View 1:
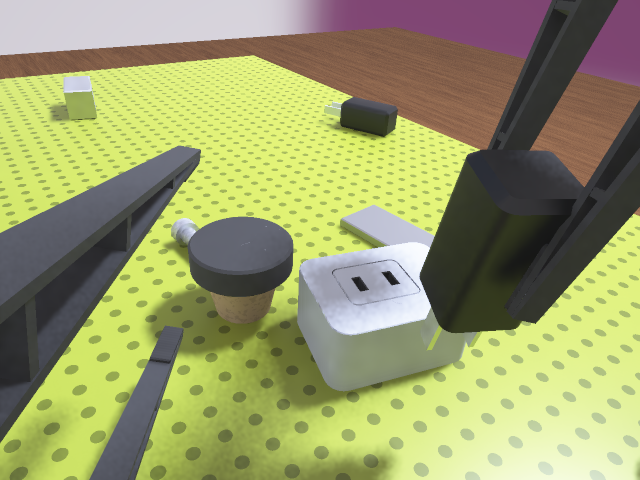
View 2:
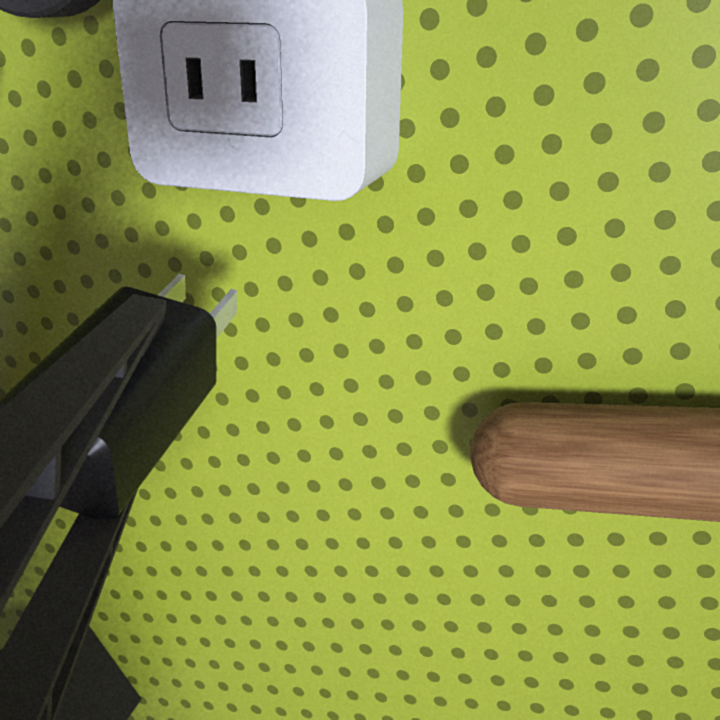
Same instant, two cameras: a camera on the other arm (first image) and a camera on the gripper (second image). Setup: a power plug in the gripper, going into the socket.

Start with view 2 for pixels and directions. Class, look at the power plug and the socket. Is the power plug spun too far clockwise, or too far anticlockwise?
clockwise
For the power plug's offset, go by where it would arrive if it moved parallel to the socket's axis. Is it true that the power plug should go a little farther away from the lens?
No
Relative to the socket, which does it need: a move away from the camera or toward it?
toward
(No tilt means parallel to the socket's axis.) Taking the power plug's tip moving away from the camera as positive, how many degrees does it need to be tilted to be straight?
4°
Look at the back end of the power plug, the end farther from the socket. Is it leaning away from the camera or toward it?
Away
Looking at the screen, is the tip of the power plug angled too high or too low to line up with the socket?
Too high
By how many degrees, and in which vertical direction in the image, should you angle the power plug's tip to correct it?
10° down
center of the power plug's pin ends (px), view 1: [445, 340]
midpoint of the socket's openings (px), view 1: [375, 280]
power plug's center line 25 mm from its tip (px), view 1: [476, 282]
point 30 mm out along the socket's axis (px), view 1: [385, 210]
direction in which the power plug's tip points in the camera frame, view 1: [-0.13, 0.72, 0.68]
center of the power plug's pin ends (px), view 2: [208, 292]
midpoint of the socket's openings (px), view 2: [221, 79]
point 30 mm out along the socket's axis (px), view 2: [141, 94]
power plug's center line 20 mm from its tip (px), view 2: [164, 342]
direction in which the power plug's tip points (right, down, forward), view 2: [0.30, -0.58, 0.76]
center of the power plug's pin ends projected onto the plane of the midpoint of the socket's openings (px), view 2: [231, 277]
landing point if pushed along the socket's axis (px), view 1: [438, 367]
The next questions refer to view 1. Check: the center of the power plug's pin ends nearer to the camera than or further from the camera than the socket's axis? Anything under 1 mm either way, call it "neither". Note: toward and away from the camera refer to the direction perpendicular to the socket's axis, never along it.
nearer
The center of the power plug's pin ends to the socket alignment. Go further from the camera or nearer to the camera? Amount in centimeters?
3.60 cm further
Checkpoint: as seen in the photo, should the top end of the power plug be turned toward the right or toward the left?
left
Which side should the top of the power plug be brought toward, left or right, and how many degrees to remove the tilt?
Left, 7°
